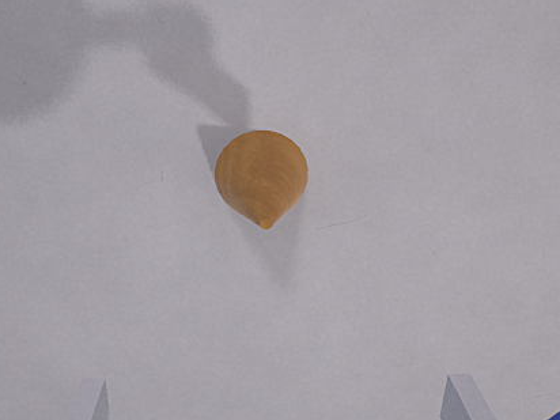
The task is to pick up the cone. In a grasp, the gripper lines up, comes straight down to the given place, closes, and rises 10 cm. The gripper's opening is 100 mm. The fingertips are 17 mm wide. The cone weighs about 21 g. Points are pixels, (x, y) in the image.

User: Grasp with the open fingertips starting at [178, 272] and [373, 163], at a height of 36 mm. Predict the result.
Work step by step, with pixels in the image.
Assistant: Way in: clear.
The fingers overlap it by 19 mm from their tips.
Width at the pads: 16 mm
Once gripped, the pads press on it about 20° from head-on.
Weight: about 21 g
Center of mass: [262, 187], 4 mm horizontally from the middle of where it's gripped
The pads can hold that.
Answer: It's held firmly, and lifts cleanly.
